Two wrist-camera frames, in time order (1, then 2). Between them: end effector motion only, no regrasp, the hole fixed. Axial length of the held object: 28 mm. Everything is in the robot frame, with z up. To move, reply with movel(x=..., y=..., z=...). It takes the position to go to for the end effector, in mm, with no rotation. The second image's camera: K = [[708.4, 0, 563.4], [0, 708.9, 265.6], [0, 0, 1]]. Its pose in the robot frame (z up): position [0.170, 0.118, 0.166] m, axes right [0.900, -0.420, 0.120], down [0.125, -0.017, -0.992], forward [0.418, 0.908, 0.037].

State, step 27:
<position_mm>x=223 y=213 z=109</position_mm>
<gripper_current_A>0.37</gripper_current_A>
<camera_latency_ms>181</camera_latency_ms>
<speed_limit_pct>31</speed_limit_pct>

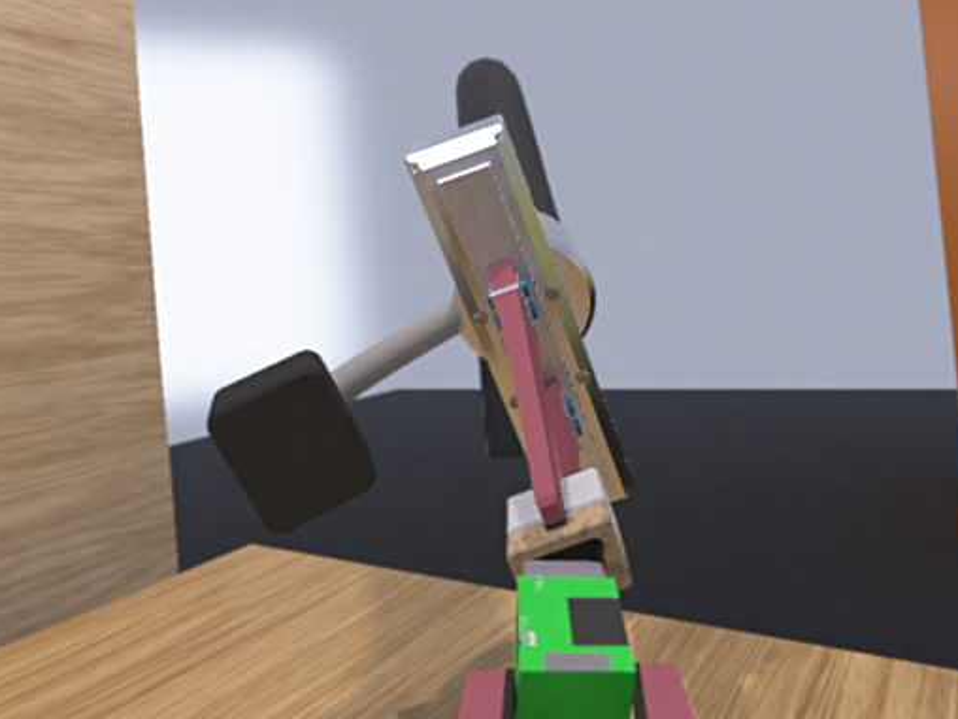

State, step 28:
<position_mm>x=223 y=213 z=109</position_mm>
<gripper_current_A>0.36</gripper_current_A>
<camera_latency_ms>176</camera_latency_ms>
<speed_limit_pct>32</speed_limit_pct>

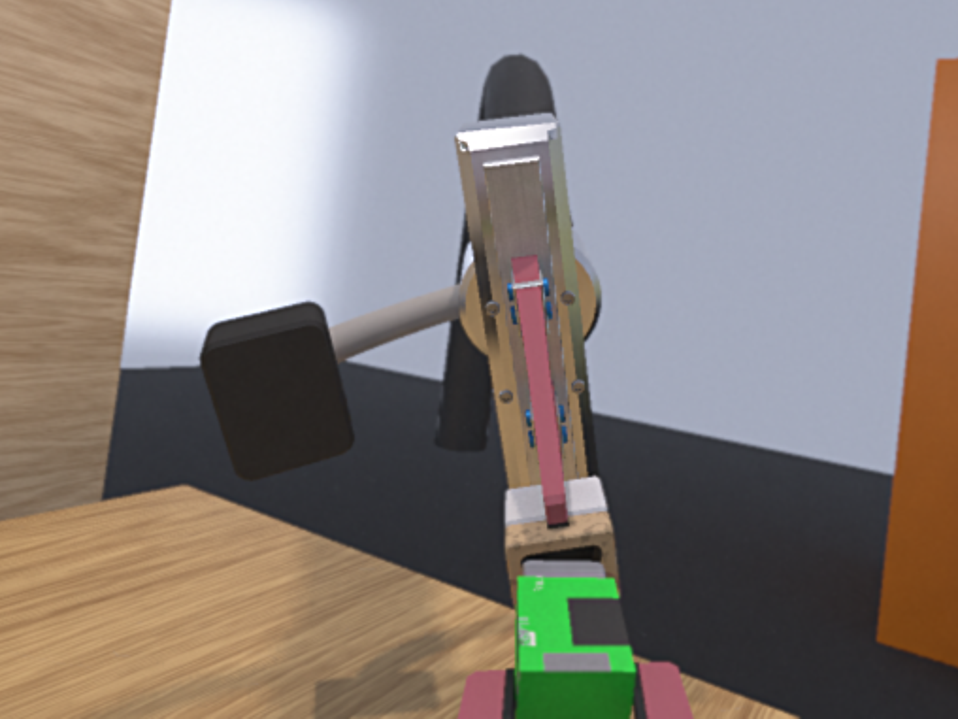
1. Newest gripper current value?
0.36 A

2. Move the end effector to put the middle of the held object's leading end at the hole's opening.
movel(x=229, y=225, z=105)
